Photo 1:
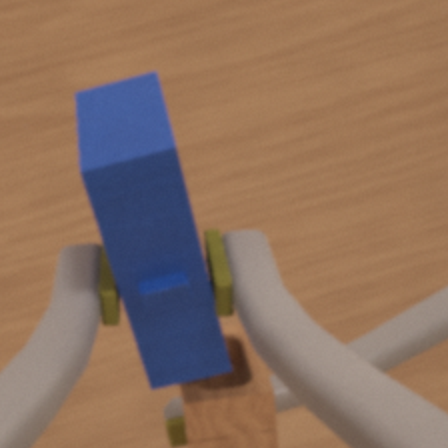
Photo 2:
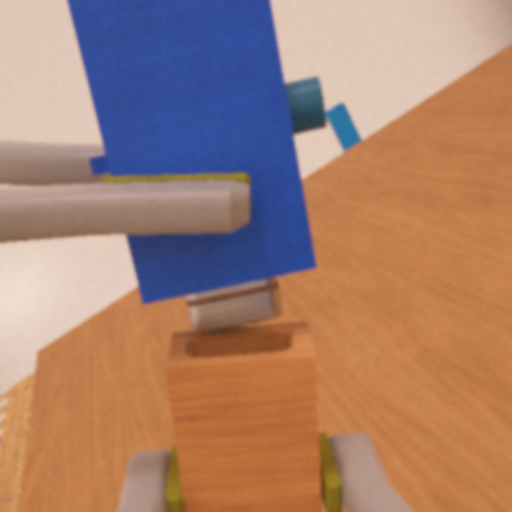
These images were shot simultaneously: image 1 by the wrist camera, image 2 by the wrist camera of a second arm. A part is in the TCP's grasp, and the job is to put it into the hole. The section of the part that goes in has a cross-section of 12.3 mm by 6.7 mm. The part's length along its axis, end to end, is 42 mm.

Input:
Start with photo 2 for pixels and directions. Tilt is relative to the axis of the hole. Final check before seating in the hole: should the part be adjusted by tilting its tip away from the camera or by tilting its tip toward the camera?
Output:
It should be adjusted by tilting its tip 7° away from the camera.
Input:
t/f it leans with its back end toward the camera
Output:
false
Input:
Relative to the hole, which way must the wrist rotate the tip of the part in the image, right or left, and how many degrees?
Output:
Left, 7 degrees
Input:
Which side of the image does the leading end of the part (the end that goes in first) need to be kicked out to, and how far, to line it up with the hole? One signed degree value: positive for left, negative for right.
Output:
7°
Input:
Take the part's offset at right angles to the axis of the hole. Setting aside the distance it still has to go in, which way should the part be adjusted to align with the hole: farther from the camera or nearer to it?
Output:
Nearer
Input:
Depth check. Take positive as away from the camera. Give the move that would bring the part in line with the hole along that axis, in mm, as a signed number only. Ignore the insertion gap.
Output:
-4.6
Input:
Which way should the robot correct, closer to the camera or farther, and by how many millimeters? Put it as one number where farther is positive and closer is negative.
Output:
-4.6 mm
